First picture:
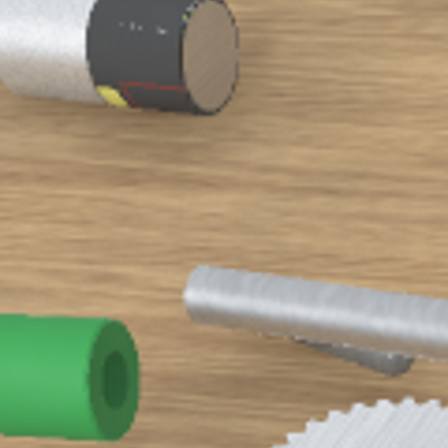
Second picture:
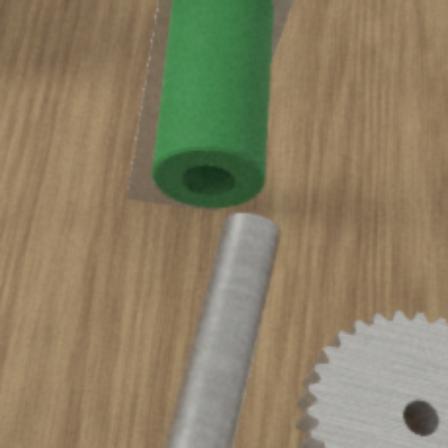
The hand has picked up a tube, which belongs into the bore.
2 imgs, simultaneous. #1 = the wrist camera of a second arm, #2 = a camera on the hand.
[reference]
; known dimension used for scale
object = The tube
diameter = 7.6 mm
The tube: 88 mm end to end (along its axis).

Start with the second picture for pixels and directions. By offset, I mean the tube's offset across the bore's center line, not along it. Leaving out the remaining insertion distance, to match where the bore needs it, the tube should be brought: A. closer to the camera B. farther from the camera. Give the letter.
B

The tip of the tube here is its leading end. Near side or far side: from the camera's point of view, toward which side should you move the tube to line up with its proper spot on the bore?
Far side

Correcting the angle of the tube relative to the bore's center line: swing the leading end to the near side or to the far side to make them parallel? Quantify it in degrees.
Near side, 1°

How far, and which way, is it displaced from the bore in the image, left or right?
6.3 mm right

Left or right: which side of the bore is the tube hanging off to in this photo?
right

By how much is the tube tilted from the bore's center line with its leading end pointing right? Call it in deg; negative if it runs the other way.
9
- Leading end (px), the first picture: [200, 294]
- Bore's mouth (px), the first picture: [115, 380]
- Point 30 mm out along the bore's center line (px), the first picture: [324, 392]
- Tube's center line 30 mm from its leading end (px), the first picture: [404, 324]
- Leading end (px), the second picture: [251, 229]
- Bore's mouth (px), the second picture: [208, 180]
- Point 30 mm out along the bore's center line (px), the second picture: [191, 376]
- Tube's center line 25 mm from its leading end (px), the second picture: [206, 412]
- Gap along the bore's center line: 13.3 mm
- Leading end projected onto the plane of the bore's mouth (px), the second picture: [256, 143]
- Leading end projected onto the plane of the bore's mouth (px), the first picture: [107, 290]
